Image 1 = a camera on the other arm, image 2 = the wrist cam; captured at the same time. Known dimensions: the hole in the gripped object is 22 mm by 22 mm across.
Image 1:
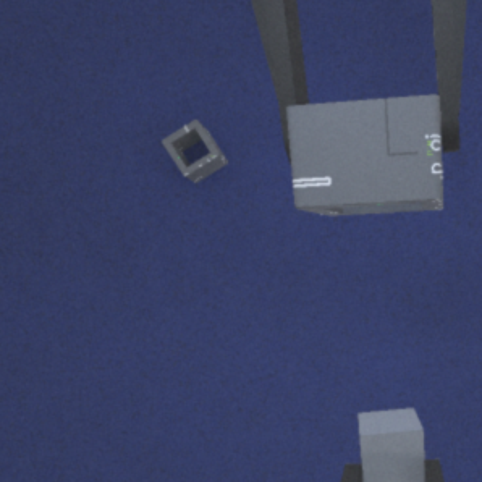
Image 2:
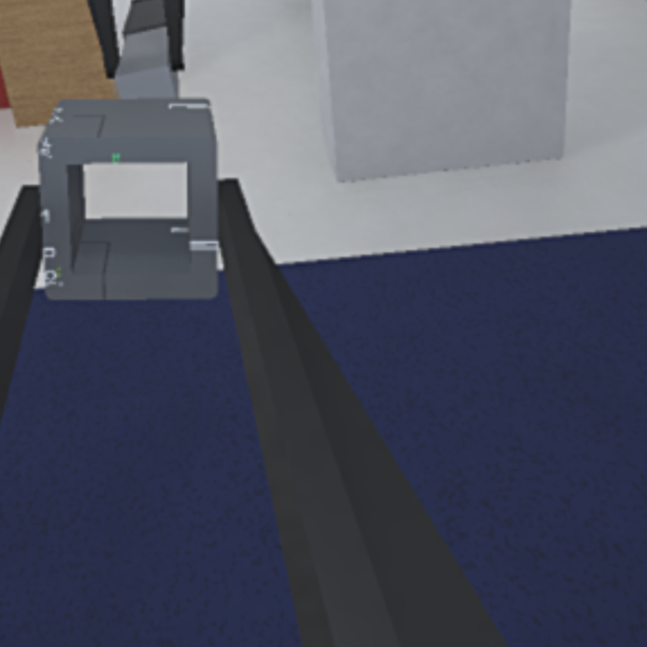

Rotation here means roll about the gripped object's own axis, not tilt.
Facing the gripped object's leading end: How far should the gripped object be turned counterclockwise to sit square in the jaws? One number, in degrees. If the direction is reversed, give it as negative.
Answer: 0
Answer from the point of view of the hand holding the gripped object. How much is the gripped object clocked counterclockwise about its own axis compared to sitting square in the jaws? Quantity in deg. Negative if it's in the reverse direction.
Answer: 0
